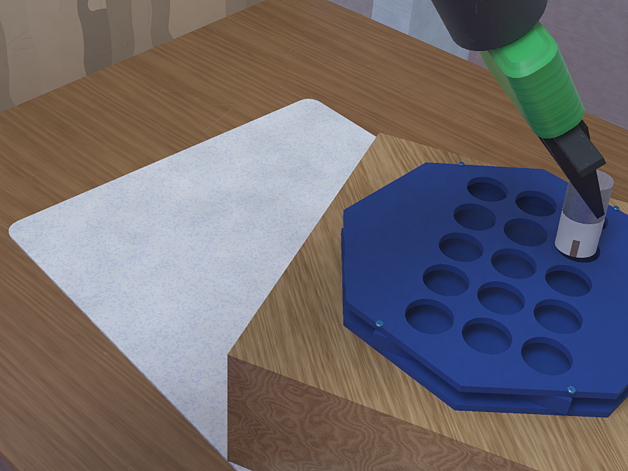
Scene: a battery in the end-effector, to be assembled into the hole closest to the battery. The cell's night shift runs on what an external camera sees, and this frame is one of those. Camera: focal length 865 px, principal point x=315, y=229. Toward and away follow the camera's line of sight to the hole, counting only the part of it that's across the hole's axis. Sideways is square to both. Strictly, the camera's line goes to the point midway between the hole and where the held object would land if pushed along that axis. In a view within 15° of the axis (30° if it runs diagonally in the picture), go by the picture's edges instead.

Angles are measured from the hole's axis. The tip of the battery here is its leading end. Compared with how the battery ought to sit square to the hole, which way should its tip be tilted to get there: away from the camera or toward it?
Away from the camera
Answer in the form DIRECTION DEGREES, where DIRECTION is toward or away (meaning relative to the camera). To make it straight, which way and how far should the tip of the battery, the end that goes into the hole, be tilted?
away 4.9
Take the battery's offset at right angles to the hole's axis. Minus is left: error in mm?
-2 mm
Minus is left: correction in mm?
2 mm
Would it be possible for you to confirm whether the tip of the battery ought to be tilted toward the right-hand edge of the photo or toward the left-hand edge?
It ought to be tilted toward the left-hand edge.
